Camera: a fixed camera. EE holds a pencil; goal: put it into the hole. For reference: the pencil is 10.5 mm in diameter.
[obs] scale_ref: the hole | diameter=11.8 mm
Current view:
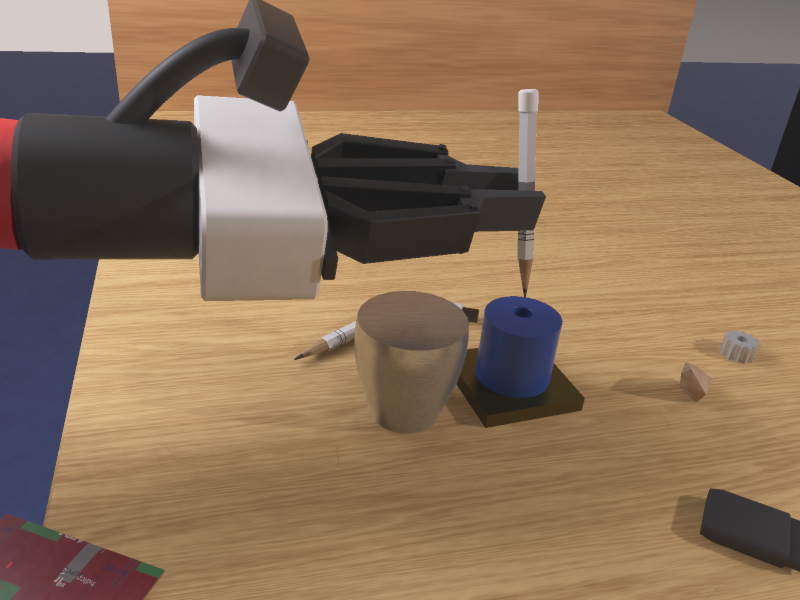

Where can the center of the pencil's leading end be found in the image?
(524, 297)
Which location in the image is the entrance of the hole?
(522, 311)
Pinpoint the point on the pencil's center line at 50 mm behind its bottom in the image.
(526, 214)
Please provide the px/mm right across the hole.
1.7
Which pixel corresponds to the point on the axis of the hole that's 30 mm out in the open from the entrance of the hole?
(530, 267)
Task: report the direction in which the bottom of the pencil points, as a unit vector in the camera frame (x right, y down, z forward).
[0.05, 0.94, 0.35]
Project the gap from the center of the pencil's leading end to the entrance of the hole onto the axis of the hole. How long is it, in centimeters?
1.01 cm
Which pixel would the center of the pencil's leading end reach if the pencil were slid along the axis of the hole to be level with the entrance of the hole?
(522, 312)
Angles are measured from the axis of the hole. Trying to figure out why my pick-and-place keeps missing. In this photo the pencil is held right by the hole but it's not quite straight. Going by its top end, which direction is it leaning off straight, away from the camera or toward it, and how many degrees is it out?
Away from the camera, 8°
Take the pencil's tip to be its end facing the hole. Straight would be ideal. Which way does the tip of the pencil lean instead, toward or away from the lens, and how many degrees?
Toward the lens, 8°
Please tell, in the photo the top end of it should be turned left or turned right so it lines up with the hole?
right
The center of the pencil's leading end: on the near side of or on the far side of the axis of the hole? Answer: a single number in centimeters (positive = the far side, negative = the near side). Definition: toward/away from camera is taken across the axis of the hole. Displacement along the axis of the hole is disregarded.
-0.02
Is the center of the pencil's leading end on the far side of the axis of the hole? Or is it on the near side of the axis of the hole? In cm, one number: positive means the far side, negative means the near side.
-0.02
